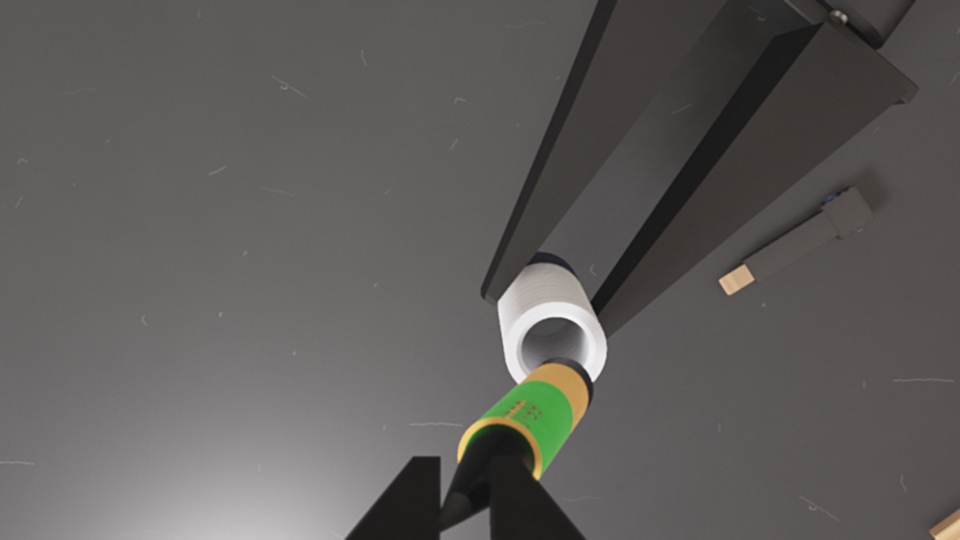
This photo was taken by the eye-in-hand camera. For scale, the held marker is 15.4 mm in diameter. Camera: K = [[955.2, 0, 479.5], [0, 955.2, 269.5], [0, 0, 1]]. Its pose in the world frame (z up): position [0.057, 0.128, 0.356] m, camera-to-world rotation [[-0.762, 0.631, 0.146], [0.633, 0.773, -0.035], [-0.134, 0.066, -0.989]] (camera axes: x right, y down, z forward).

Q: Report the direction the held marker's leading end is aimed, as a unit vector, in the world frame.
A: [-0.12, 0.07, -0.99]

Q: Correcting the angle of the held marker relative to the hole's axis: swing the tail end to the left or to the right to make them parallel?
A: right

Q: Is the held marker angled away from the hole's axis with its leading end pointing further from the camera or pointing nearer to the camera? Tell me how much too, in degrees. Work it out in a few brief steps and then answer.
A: Leading end at [562, 387]
50 mm back along its center line: [514, 442]
If it were straight, that would be at [591, 486]
The difference has a component of 56.5 px nearer to the camera
At about 4.82 px/mm, that's 56.5 / 4.82 = 11.7 mm
Its tail end leans asin(11.7 / 50) = 14° that way, so its leading end points further from the camera
=> further, 14°

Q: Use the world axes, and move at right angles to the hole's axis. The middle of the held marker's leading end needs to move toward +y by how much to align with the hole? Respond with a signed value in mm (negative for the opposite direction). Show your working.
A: Move to the right ≈ 1.1 mm, along [-0.92, 0.39, -0.10]
Move further from the camera ≈ -4.0 mm, along [0.40, 0.89, -0.23]
y: 1.1 × 0.39 + -4.0 × 0.89 = -3.1 mm
=> -3.1

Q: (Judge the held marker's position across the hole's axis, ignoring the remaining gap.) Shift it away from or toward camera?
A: Toward

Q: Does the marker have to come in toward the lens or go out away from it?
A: in

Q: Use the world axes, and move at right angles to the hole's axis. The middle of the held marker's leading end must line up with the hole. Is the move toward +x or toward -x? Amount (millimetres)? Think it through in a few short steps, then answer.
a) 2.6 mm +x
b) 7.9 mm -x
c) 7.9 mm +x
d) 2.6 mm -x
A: Move to the right ≈ 1.1 mm, along [-0.92, 0.39, -0.10]
Move further from the camera ≈ -4.0 mm, along [0.40, 0.89, -0.23]
x: 1.1 × -0.92 + -4.0 × 0.4 = -2.6 mm
=> d

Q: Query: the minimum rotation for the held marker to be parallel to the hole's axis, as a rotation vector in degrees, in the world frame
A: [-18, -7, 2]
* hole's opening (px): [555, 350]
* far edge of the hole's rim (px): [565, 381]
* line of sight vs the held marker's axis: 16°
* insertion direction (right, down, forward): [-0.03, -0.25, 0.97]
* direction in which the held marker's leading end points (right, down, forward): [0.27, -0.09, 0.96]
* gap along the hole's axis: 14.7 mm
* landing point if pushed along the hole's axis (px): [556, 366]
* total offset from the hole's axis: 4.1 mm
